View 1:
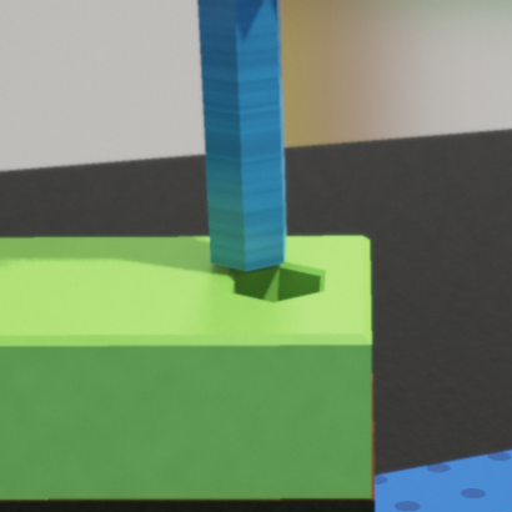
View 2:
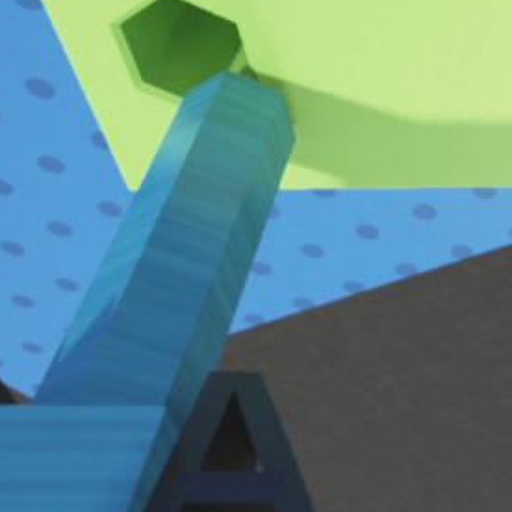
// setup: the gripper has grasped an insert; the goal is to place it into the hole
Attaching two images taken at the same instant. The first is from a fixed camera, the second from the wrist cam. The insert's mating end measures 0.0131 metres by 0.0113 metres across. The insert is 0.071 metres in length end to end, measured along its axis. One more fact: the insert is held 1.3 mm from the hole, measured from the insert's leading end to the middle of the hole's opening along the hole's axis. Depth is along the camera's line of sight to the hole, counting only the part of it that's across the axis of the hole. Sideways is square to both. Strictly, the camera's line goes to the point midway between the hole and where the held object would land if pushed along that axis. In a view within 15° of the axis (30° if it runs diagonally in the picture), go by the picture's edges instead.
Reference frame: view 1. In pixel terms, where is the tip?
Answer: (249, 255)

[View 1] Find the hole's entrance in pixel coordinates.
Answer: (276, 280)

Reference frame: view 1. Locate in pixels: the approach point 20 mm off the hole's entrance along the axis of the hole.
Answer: (272, 153)

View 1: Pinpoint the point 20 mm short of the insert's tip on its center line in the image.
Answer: (244, 130)

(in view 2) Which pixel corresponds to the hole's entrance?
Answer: (186, 57)

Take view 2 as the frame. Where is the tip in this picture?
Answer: (242, 116)

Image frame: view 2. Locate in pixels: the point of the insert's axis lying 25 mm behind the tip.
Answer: (179, 264)

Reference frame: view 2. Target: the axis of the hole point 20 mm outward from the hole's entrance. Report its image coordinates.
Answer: (128, 168)

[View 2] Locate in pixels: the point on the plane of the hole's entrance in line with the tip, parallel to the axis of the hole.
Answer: (244, 110)

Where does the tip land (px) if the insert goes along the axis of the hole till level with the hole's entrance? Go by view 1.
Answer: (249, 263)

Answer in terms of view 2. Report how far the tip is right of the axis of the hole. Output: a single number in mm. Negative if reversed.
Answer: 8.0

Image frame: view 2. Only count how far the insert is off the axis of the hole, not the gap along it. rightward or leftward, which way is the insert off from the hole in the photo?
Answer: rightward

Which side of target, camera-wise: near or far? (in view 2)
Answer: Far.

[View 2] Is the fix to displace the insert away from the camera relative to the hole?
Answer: No

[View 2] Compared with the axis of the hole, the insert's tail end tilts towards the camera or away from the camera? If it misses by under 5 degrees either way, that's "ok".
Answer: ok
